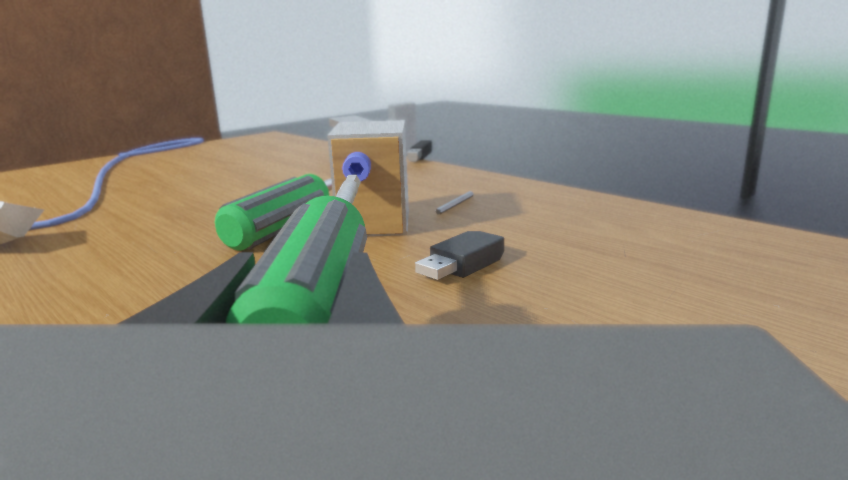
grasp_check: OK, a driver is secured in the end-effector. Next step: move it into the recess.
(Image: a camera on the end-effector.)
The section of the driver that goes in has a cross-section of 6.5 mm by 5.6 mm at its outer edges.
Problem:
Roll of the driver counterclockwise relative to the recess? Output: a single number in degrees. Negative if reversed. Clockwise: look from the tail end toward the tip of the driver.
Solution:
-2
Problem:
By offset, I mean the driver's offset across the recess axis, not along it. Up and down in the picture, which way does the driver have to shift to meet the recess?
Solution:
Down
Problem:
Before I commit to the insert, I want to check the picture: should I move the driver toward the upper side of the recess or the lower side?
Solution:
Move it toward the lower side in the picture.
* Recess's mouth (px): (356, 169)
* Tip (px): (352, 181)
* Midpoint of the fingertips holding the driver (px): (306, 283)
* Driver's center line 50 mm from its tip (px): (334, 219)
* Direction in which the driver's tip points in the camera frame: [0.00, -0.34, 0.94]
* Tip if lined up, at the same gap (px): (347, 186)
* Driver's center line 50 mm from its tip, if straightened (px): (334, 219)
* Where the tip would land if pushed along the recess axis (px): (360, 165)
